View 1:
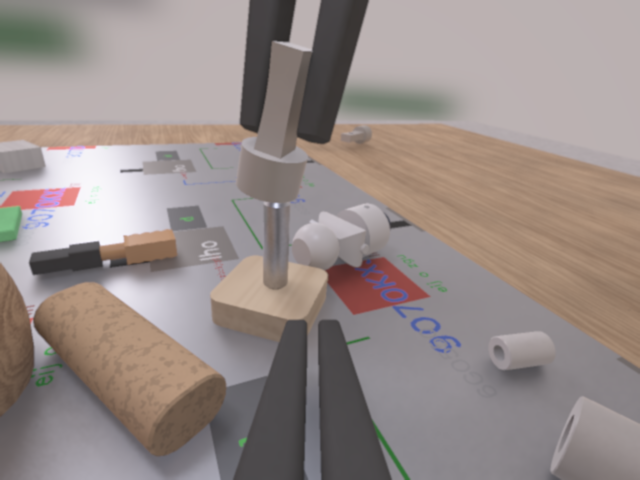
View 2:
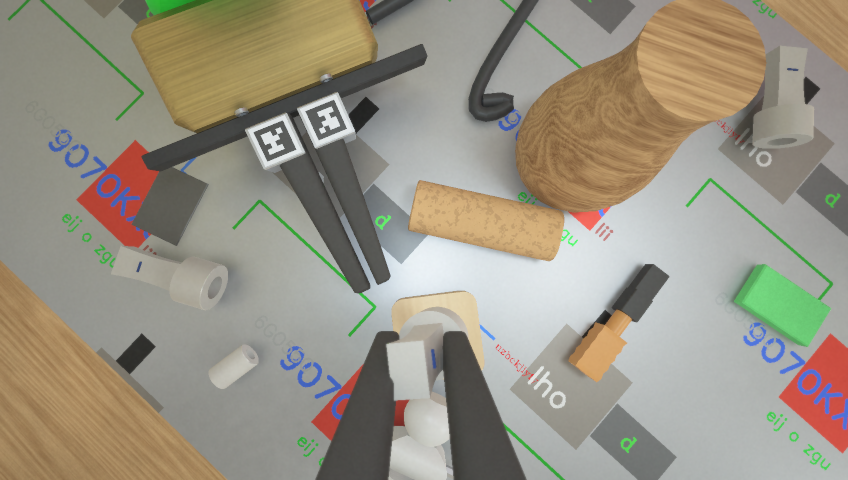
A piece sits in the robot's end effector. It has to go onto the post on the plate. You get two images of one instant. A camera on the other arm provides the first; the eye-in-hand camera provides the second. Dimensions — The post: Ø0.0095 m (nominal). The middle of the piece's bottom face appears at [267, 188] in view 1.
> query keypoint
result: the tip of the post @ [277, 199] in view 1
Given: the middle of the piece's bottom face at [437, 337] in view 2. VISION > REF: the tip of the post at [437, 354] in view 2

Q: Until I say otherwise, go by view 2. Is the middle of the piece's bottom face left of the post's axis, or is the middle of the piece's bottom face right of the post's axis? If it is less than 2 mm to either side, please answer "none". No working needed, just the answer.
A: none
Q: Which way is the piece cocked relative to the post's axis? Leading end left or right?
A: right
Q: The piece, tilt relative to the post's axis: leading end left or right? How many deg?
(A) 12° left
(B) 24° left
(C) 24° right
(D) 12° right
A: D
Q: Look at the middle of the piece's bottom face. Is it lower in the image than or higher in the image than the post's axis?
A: higher
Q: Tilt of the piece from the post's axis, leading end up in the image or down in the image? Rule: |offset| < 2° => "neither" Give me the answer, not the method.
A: neither
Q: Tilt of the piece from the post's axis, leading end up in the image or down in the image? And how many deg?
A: 0°
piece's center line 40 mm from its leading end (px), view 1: [294, 56]
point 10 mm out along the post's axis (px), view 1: [277, 171]
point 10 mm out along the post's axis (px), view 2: [439, 361]
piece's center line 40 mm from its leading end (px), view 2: [410, 368]
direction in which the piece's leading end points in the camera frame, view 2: [0.19, 0.06, 0.98]
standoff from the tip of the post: 6 mm
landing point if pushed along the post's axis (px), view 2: [437, 334]
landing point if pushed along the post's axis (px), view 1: [267, 205]
